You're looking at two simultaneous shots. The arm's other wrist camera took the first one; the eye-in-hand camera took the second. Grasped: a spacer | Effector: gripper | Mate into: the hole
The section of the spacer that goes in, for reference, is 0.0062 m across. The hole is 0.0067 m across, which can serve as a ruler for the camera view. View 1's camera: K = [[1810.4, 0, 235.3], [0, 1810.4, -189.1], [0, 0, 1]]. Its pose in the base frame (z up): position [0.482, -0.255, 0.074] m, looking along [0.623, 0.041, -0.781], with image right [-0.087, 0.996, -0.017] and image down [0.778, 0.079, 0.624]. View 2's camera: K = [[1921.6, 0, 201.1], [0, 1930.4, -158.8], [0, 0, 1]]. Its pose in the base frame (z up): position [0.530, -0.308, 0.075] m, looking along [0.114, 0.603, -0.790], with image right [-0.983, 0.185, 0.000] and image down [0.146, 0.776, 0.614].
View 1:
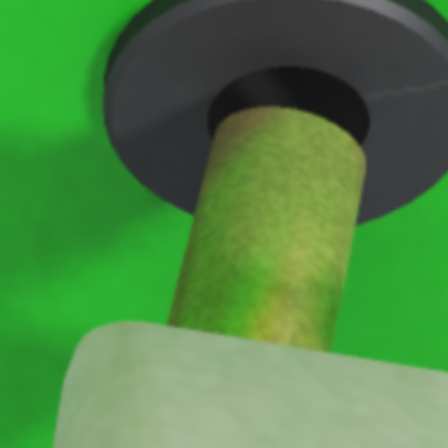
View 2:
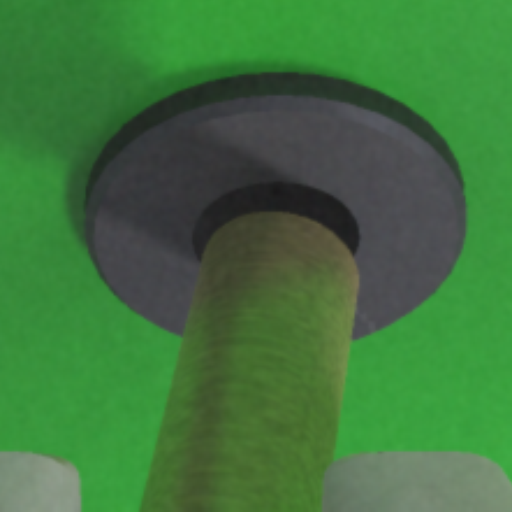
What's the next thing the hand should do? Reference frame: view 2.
Swing the spacer's back end 9° right and 9° away from the camera, pivoting on its tip. Then guide it straight in.
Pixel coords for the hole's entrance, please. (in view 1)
(288, 122)
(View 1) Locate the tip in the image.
(289, 153)
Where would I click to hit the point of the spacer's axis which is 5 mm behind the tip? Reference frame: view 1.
(265, 262)
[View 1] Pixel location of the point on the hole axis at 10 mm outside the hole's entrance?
(290, 330)
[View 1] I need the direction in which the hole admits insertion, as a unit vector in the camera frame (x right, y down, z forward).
[0.02, -0.62, 0.78]
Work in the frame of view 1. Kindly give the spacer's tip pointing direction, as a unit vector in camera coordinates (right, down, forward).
[0.21, -0.70, 0.68]
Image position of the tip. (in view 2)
(280, 274)
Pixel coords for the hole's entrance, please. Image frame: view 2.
(275, 239)
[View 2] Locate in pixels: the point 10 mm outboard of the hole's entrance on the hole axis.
(284, 458)
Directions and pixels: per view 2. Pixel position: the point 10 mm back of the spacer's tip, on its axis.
(241, 470)
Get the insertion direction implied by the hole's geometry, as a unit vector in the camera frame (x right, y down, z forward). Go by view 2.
[0.00, -0.61, 0.79]
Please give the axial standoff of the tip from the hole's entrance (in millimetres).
1.7 mm
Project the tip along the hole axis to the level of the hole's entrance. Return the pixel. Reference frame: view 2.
(278, 239)
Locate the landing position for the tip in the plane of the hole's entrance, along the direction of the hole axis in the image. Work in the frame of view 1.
(289, 121)
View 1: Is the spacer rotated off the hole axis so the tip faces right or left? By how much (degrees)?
Right, 11°
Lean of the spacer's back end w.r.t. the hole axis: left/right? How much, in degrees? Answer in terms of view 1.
Left, 11°
